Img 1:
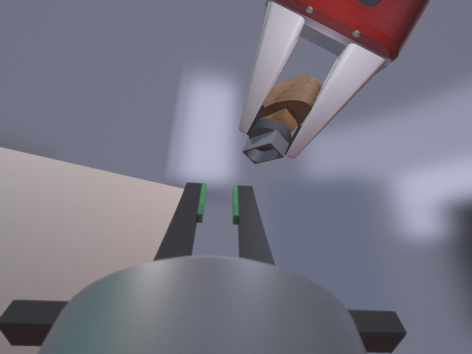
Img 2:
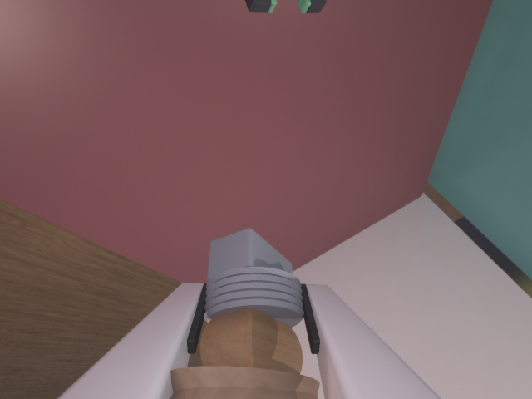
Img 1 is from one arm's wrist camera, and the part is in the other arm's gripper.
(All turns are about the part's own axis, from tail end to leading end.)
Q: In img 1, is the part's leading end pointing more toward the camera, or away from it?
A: toward
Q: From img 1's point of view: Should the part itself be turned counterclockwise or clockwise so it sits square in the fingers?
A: counterclockwise
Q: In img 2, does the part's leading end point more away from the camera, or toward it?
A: away
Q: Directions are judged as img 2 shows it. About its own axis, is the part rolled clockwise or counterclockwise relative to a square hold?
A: counterclockwise
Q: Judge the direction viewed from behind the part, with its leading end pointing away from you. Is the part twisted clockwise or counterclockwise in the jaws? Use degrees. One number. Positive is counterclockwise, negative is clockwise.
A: +32
